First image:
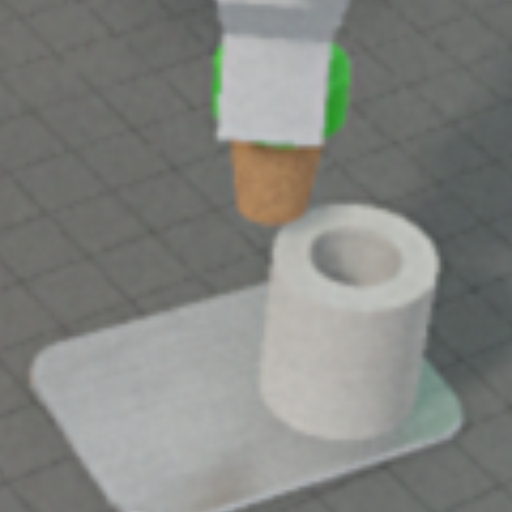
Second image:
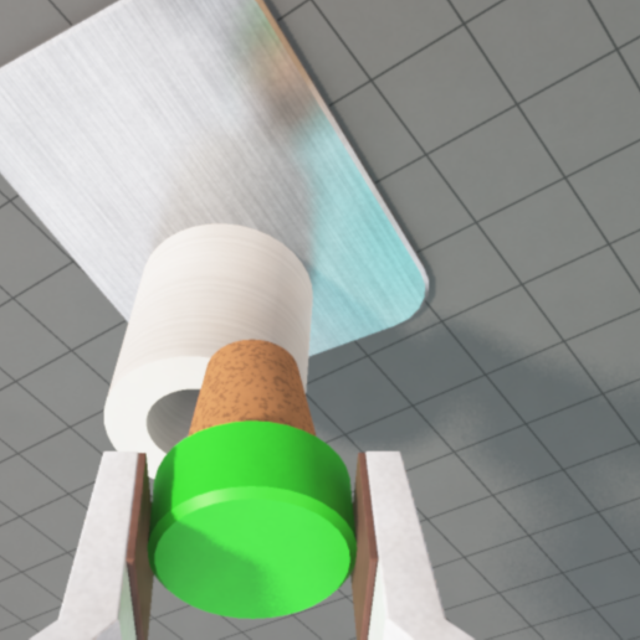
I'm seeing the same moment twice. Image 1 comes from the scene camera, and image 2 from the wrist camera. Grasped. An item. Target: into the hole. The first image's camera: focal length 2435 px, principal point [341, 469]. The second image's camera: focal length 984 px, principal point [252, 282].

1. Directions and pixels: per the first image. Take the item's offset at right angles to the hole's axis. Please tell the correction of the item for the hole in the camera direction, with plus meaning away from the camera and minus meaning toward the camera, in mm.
-7.6 mm
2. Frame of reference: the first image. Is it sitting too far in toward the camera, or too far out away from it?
Too far out away from it
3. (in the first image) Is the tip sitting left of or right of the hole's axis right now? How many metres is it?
left, 0.0178 m
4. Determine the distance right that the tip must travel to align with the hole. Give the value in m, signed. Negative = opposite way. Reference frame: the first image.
0.0178
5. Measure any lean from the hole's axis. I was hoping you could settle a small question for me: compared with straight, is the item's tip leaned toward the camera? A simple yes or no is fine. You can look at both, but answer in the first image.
Yes
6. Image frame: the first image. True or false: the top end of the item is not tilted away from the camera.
False
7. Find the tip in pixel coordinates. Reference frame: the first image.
[272, 205]
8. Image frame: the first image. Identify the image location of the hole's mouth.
[355, 256]
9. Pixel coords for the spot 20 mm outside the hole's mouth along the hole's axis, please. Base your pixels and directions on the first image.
[367, 176]
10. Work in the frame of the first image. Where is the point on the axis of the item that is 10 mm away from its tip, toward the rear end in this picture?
[275, 163]
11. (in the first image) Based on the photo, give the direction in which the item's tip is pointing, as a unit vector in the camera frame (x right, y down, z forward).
[-0.08, 0.78, 0.63]
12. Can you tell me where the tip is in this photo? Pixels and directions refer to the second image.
[252, 374]
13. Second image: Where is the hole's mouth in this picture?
[202, 429]
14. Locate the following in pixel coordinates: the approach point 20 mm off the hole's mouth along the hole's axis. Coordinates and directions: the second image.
[184, 529]
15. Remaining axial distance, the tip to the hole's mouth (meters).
0.0041 m
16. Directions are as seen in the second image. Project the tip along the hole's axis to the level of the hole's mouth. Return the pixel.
[254, 355]
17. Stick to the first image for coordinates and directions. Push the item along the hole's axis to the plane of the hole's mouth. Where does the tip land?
[270, 221]
